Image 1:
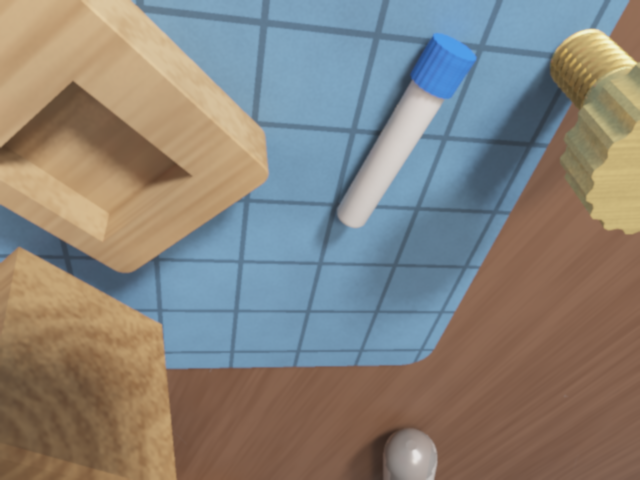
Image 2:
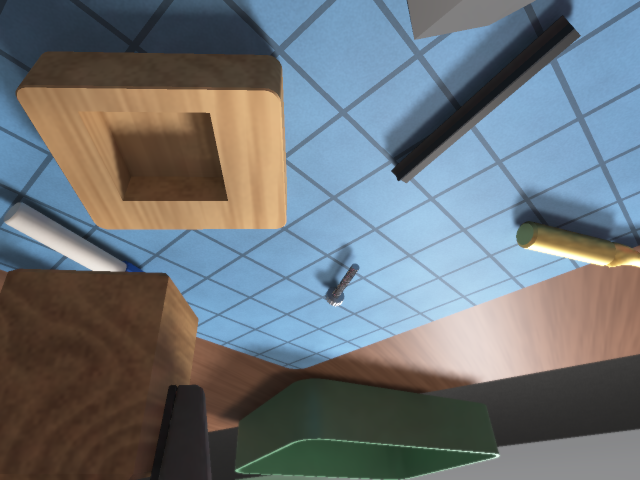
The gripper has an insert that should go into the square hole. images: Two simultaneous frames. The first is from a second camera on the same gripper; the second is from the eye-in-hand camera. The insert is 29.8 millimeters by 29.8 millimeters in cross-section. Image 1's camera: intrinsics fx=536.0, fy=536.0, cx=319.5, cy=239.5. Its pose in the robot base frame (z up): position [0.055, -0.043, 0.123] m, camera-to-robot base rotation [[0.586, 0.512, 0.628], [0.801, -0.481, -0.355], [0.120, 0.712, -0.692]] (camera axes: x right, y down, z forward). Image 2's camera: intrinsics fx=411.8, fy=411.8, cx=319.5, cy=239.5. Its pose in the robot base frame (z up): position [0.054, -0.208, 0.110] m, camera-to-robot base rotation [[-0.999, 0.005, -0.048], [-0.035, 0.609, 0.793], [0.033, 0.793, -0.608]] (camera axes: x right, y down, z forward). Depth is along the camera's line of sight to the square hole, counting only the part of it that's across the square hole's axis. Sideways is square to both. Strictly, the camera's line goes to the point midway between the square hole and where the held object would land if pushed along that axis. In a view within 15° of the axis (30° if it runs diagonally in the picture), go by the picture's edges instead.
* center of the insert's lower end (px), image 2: (119, 294)
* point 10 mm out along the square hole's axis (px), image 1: (82, 199)
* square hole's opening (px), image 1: (89, 171)
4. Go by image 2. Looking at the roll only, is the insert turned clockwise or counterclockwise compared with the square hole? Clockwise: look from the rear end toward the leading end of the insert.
clockwise
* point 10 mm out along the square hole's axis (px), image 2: (154, 185)
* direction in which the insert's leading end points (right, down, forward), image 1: [-0.28, -0.62, 0.73]
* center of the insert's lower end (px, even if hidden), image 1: (40, 332)
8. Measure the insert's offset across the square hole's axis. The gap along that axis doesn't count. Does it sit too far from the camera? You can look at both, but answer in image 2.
No.
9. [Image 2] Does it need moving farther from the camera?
Yes.
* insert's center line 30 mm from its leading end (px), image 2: (84, 443)
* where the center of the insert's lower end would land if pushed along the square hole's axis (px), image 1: (86, 174)
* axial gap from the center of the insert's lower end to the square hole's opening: 0.0456 m
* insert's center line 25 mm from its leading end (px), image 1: (24, 460)
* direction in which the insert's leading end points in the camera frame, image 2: [0.00, -0.89, 0.45]
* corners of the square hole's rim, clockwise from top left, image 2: (77, 111), (209, 112), (228, 200), (122, 200)
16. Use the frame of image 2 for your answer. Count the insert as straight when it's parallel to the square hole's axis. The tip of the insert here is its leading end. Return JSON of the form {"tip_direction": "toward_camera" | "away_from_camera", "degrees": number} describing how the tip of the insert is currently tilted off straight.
{"tip_direction": "toward_camera", "degrees": 10}
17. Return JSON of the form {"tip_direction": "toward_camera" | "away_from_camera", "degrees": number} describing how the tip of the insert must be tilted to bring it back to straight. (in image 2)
{"tip_direction": "away_from_camera", "degrees": 10}
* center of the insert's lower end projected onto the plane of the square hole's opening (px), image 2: (160, 157)
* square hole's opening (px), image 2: (161, 161)
